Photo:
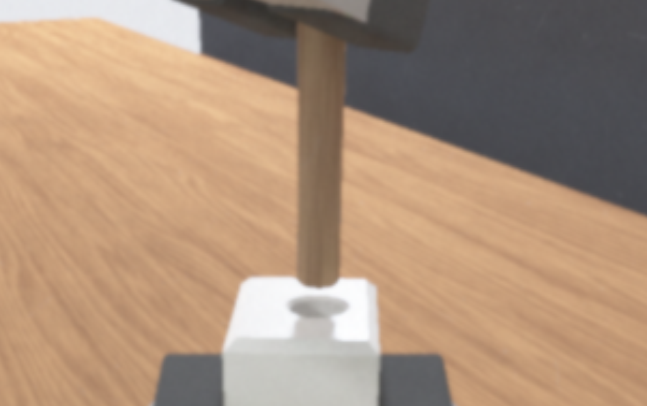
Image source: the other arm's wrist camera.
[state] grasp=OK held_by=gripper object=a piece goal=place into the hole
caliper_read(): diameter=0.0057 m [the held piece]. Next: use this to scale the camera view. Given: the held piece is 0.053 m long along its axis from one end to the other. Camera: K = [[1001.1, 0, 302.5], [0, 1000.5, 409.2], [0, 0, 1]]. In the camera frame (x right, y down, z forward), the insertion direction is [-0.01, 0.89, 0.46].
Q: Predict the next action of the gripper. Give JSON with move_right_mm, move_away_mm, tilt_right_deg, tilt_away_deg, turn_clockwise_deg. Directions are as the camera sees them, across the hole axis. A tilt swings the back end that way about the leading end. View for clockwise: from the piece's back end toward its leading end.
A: {"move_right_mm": 0.0, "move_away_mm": 0.0, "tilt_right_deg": 0, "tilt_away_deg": 0, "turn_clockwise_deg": 0}
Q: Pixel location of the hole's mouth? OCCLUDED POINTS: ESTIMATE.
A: (318, 305)
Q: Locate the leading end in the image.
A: (318, 282)
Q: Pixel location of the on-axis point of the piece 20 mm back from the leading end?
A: (320, 130)
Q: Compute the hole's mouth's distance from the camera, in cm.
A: 13.6 cm
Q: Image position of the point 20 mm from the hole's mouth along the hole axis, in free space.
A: (320, 157)
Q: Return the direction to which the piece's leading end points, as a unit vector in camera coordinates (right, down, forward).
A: [-0.01, 0.89, 0.46]
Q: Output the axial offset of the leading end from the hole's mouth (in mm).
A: 3 mm
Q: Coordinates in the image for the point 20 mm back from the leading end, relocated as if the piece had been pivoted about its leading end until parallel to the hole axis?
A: (320, 130)
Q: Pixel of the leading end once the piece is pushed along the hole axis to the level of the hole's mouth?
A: (318, 305)
